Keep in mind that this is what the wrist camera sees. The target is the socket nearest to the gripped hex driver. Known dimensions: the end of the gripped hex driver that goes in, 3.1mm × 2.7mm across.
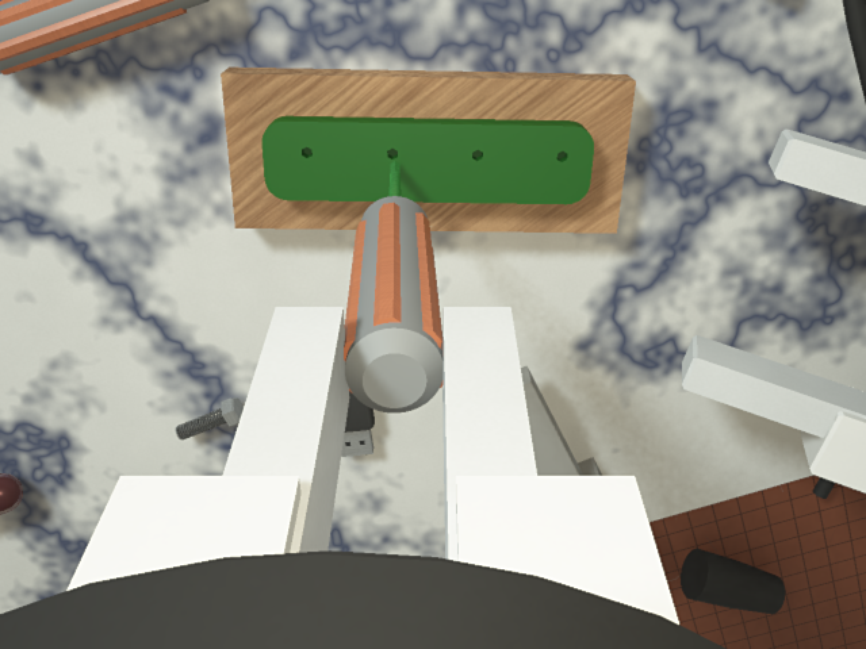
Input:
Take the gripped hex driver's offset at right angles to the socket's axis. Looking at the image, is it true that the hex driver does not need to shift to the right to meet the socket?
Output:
Yes

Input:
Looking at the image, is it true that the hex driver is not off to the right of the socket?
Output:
No

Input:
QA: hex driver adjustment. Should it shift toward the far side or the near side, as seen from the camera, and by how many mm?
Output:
Near side, 3 mm

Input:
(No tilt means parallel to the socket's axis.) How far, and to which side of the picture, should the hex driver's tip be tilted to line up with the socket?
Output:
2° to the right
